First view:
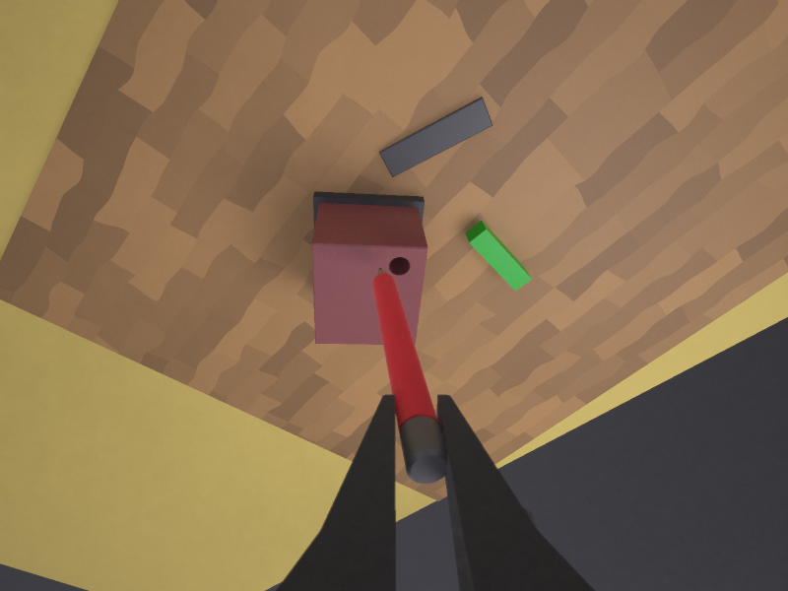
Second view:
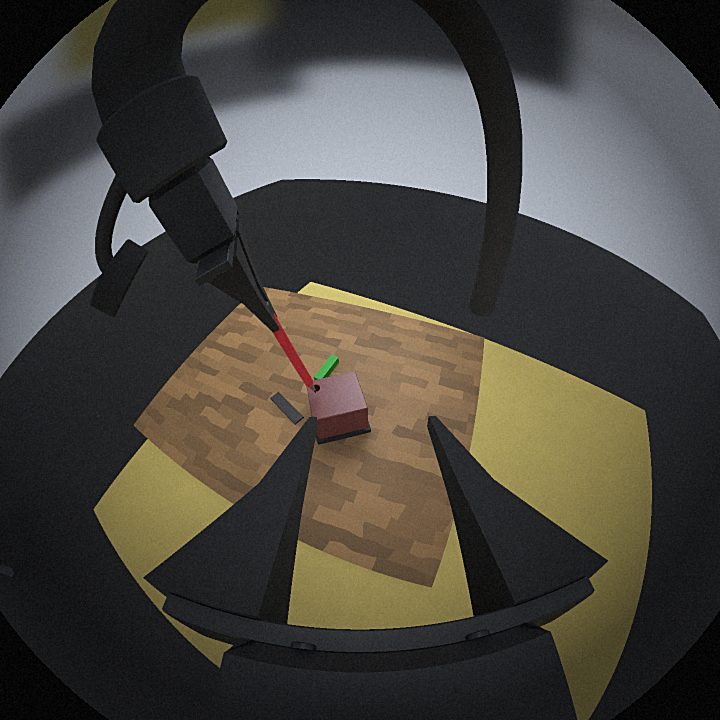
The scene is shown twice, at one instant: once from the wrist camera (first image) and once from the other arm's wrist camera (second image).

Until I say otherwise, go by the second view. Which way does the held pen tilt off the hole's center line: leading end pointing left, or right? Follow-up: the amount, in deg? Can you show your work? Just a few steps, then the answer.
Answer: Leading end at [315, 392]
50 mm back along its center line: [299, 366]
If it were straight, that would be at [308, 365]
The difference has a component of 9.3 px left
At about 0.93 px/mm, that's 9.3 / 0.93 = 10.0 mm
Its rear end leans asin(10.0 / 50) = 12° that way, so its leading end points right
Final answer: right, 12°
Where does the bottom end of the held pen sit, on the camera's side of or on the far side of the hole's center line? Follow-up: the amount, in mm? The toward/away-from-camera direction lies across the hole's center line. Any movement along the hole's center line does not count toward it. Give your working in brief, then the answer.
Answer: The second view: leading end at [315, 392], hole at [315, 388]
The first view: leading end at [380, 268], hole at [399, 266]
Let g be the gap along the axis, d the offset away from the second view's camera, and s the offset to the right in the second view
s ≈ -1.6 mm
In the second view it looks -5.2 mm out along the axis: 0.6 g + 0.8 d = -5.2
In the first view it looks -9.8 mm across the axis (right is positive): 0.99 d - 0.15 s = -9.8
Solving: g = 4.9 mm, d = -10.1 mm
Final answer: camera's side, 10.1 mm
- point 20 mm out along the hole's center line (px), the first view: [402, 287]
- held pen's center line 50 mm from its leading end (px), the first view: [390, 310]
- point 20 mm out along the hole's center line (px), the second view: [313, 378]
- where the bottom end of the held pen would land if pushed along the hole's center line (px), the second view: [316, 394]
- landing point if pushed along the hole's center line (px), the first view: [379, 263]
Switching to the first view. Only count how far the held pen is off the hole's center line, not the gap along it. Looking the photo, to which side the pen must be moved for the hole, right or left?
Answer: Right
